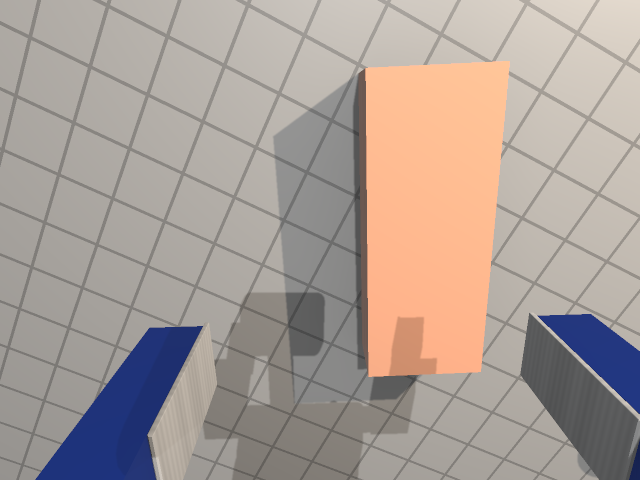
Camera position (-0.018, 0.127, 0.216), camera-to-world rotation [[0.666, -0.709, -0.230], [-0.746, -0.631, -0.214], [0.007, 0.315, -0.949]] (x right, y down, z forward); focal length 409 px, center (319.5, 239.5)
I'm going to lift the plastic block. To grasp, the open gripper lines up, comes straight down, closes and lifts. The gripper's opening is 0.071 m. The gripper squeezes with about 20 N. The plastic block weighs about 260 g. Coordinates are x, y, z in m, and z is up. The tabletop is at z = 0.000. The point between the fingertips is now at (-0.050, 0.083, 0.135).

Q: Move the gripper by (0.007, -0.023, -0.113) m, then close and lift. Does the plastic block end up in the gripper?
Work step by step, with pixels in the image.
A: Open fingertips: (312, 240) and (455, 235)
Their height above the table: 0.022 m
Way in: a finger hits the plastic block at (464, 225).
Answer: No.

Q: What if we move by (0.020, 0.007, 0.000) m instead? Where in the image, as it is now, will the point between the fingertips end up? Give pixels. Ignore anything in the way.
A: (410, 267)

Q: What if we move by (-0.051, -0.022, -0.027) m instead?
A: (300, 440)

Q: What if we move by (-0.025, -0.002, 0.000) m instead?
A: (303, 421)

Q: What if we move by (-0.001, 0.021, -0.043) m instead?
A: (302, 236)

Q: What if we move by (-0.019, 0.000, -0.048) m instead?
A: (314, 306)

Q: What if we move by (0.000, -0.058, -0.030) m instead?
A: (484, 398)
